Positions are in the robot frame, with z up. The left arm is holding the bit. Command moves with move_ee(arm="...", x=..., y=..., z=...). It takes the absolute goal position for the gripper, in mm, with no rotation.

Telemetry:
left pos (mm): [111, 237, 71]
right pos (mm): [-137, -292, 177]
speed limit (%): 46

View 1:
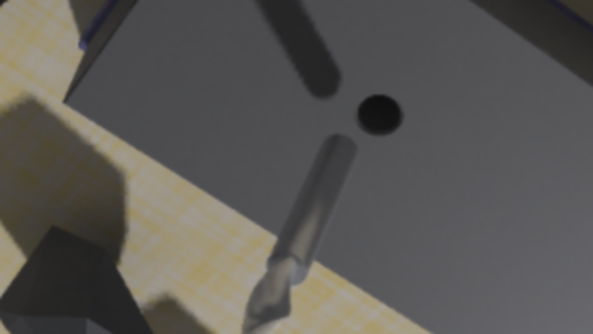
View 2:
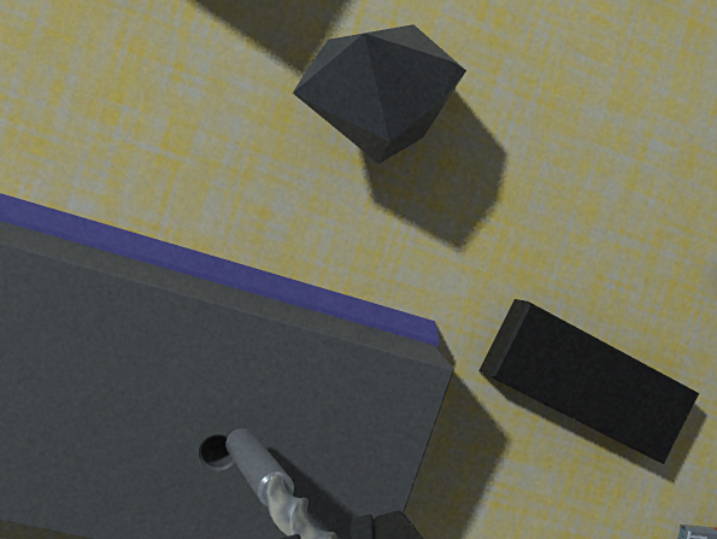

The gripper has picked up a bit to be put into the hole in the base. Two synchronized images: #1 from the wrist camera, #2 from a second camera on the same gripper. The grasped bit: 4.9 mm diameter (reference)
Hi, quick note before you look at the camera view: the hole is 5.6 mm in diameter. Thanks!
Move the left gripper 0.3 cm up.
move_ee(arm="left", x=111, y=237, z=74)
